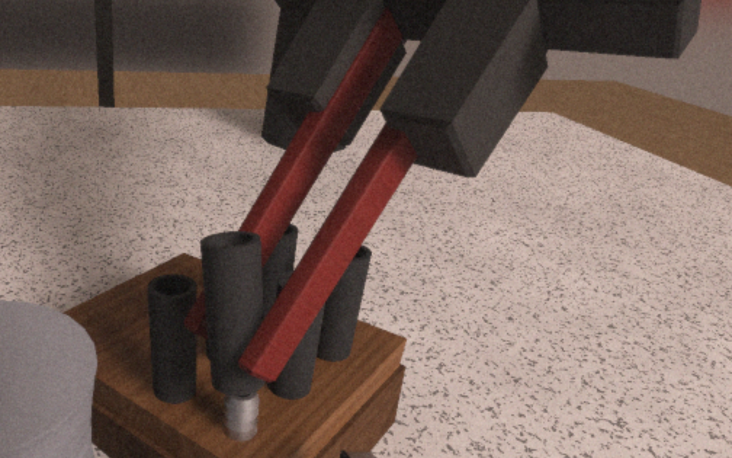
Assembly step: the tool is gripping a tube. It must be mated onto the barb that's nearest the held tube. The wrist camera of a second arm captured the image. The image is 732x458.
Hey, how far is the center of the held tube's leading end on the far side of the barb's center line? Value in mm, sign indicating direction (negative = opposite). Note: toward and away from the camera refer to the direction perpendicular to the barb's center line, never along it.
-5
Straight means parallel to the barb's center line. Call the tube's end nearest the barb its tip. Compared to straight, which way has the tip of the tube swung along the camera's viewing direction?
Toward the camera
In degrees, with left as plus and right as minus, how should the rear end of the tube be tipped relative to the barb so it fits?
-6°
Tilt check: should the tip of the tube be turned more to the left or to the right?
left
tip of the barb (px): (242, 391)
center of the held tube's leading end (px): (238, 381)
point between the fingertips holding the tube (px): (225, 353)
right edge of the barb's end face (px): (256, 392)
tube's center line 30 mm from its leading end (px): (231, 267)
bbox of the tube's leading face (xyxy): [211, 368, 265, 396]
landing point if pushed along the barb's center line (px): (236, 403)
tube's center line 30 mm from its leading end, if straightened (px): (245, 274)
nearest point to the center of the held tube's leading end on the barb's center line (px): (243, 370)
